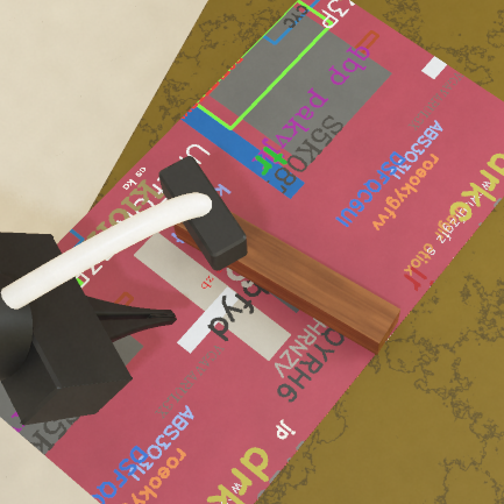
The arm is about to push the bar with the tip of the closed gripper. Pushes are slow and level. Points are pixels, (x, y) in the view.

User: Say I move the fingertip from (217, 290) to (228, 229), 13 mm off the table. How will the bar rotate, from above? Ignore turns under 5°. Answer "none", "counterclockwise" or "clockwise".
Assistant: clockwise
